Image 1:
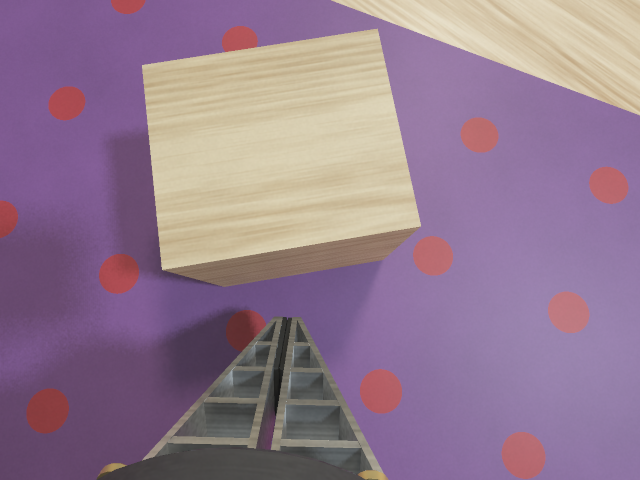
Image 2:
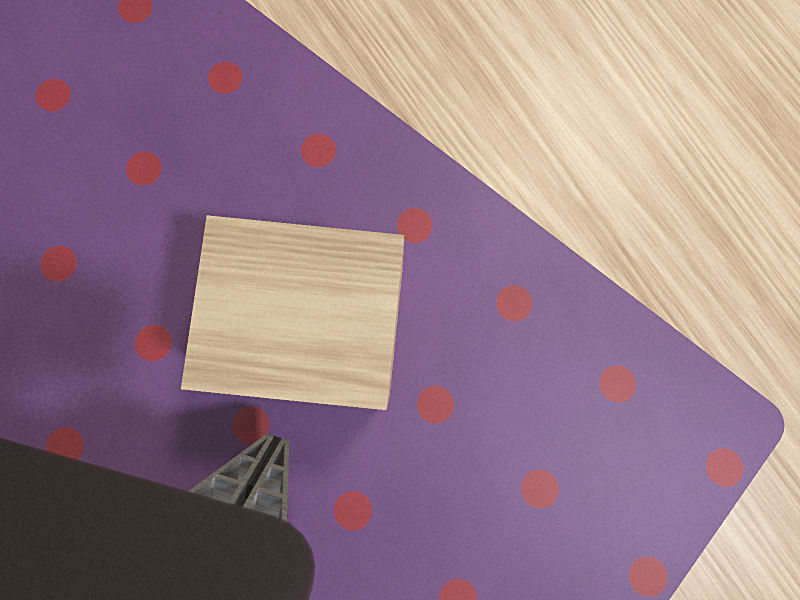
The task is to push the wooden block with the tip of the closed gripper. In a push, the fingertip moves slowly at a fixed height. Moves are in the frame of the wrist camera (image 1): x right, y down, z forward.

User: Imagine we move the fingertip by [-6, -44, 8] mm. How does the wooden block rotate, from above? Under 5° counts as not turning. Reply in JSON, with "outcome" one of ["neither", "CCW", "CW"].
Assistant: {"outcome": "CW"}

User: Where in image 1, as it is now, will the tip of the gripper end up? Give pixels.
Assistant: [271, 193]

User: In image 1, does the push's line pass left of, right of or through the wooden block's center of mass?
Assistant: Left of it

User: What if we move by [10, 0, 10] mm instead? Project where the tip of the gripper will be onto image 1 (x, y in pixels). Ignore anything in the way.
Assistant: [320, 330]

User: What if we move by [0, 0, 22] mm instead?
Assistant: [292, 323]

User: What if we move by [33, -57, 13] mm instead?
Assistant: [391, 154]

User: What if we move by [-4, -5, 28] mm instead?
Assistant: [282, 305]

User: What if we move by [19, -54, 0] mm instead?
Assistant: [351, 156]

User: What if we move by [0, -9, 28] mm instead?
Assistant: [294, 294]

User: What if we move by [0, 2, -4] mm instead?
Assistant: [286, 348]
